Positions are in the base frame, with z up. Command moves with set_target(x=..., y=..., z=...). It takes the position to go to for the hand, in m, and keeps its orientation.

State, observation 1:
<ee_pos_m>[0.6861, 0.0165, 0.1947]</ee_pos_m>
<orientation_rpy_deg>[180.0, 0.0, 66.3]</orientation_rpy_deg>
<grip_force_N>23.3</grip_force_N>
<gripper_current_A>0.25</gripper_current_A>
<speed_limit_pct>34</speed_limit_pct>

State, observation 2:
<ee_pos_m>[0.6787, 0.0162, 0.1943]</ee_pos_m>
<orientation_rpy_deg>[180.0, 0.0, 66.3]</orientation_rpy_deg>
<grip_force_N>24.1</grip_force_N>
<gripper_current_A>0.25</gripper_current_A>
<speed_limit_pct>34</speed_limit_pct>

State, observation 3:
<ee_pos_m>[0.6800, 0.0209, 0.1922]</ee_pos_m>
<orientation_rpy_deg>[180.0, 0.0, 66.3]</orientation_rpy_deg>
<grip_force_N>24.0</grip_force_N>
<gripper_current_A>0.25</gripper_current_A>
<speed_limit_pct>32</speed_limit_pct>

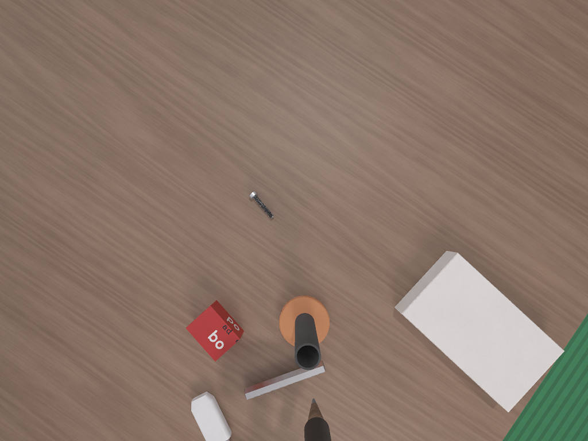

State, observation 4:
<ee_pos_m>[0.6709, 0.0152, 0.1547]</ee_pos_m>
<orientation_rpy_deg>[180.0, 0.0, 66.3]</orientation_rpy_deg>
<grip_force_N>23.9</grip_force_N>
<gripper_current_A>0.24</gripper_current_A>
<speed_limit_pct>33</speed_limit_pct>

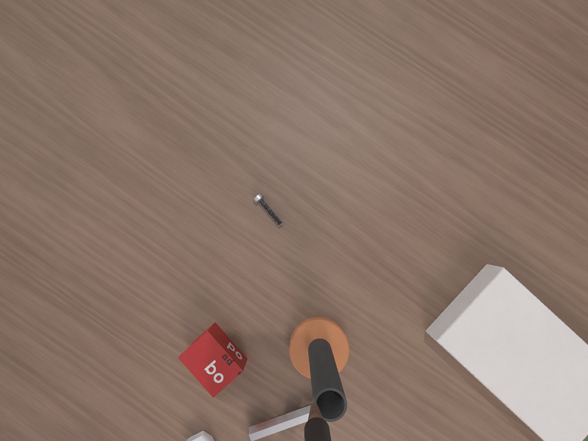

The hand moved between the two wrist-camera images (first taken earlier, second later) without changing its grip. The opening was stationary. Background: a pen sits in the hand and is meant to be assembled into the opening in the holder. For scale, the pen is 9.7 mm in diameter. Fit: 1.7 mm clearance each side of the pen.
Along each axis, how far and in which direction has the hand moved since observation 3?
[-0.0091, -0.0057, -0.0375]
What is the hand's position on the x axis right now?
0.6709 m
